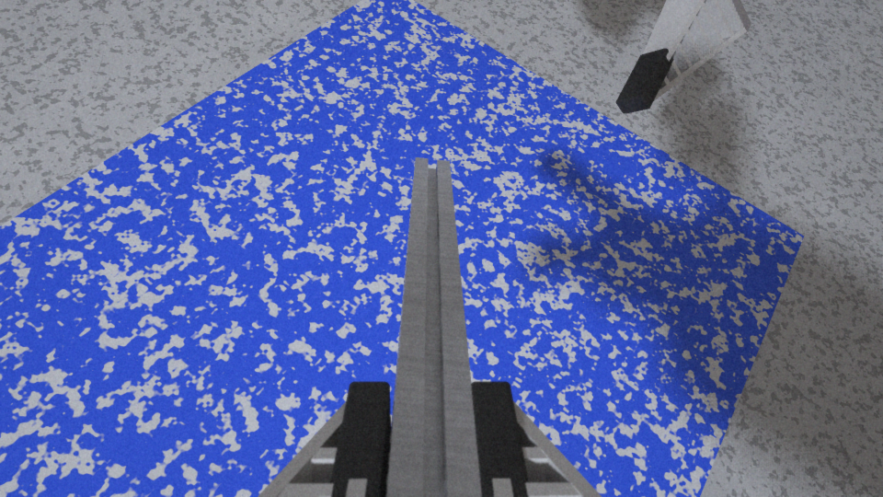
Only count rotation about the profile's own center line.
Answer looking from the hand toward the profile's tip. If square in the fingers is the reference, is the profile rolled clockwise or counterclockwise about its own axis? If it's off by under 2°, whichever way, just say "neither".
Clockwise

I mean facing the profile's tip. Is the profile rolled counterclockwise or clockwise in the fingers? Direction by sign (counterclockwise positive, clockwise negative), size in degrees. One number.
6

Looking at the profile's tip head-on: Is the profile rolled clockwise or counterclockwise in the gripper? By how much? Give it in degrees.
6° counterclockwise

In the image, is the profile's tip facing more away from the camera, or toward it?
Away

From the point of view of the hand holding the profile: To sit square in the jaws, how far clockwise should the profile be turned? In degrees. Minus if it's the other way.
-6
